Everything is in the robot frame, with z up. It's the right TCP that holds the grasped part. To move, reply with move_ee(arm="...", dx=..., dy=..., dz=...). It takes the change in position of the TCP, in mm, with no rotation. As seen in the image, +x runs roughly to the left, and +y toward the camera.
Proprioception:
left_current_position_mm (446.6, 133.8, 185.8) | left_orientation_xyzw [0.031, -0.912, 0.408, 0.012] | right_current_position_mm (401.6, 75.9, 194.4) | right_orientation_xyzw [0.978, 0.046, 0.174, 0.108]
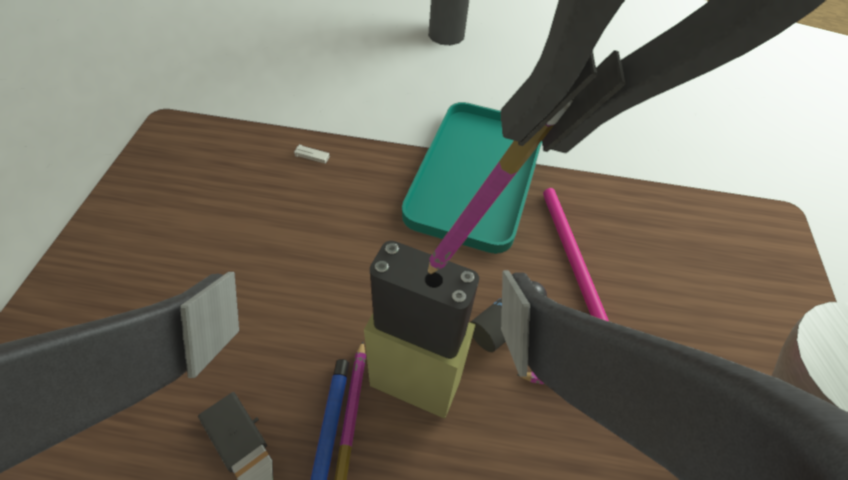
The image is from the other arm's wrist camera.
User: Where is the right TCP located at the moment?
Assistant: (401.6, 75.9, 194.4)
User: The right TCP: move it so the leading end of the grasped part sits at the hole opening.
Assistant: move_ee(arm="right", dx=-2.9, dy=-3.4, dz=-10.0)
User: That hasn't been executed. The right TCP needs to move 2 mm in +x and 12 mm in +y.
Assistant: move_ee(arm="right", dx=2.0, dy=12.0, dz=0.0)
